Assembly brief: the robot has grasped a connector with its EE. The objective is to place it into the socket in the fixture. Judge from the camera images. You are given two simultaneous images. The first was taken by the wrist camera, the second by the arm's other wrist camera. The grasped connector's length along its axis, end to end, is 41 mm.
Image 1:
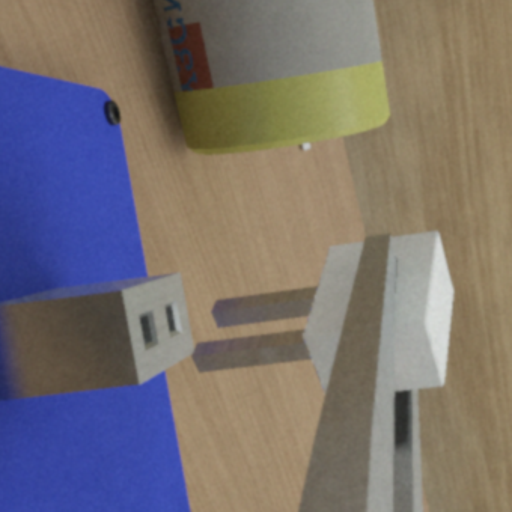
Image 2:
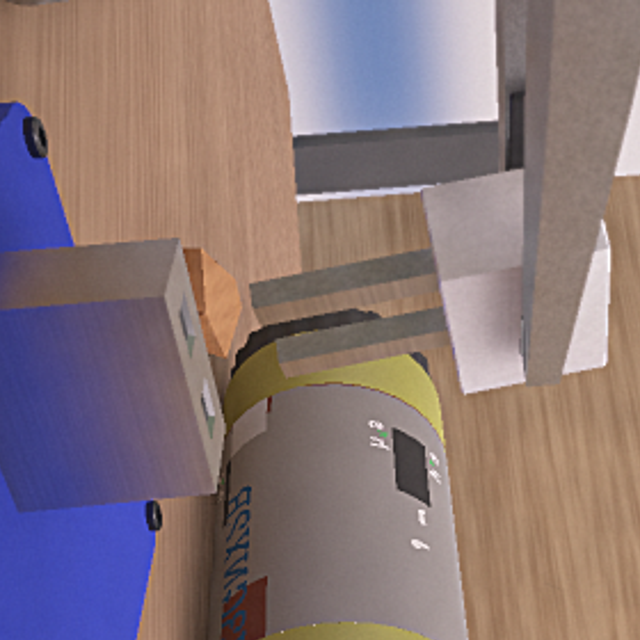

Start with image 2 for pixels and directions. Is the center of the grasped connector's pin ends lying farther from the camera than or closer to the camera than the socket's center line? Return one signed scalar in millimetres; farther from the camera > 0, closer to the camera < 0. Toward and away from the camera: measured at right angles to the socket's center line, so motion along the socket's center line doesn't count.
-4
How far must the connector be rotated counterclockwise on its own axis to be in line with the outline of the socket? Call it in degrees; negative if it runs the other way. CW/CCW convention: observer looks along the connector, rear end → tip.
-28.5
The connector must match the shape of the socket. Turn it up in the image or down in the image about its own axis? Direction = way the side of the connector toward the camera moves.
up
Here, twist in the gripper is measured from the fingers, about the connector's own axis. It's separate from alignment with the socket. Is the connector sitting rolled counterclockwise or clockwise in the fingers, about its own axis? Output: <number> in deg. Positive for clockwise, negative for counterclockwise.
-0.2
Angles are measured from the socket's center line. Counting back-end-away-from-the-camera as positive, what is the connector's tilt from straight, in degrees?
-1.8 degrees
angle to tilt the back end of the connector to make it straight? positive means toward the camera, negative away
-1.8°
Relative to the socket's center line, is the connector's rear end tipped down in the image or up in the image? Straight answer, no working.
up
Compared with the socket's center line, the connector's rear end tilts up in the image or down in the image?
up
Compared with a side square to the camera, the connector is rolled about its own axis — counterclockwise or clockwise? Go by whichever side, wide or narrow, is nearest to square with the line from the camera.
clockwise
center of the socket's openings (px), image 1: (161, 324)
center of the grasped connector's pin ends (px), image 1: (207, 335)
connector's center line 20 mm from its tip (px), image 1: (317, 321)
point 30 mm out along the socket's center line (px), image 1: (325, 304)
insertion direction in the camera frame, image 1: [-0.99, 0.12, 0.09]
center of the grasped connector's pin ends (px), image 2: (268, 333)
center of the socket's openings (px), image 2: (198, 368)
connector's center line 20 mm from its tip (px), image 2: (428, 301)
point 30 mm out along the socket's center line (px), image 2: (434, 347)
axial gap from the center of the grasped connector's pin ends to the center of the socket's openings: 10 mm
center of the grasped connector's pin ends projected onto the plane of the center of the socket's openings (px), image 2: (187, 340)
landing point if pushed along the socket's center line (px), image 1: (153, 341)
